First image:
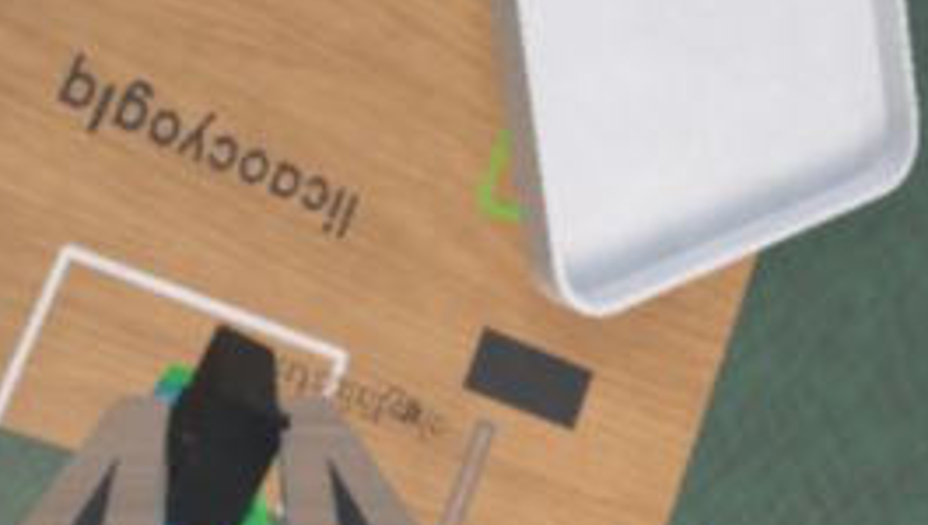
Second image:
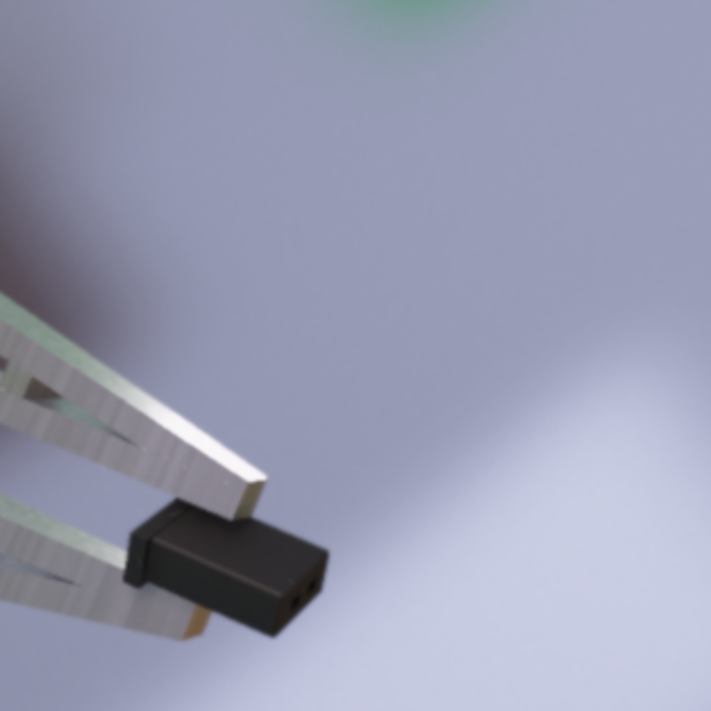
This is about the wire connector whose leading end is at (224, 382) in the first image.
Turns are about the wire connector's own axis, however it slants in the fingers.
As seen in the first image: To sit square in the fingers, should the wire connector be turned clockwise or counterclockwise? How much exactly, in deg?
counterclockwise, 26°
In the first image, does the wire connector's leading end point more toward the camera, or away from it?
away
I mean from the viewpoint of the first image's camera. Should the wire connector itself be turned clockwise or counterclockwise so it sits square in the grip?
counterclockwise
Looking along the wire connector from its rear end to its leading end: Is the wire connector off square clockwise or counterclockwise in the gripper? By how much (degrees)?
clockwise, 26°
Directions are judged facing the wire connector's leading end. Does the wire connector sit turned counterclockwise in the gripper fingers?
yes
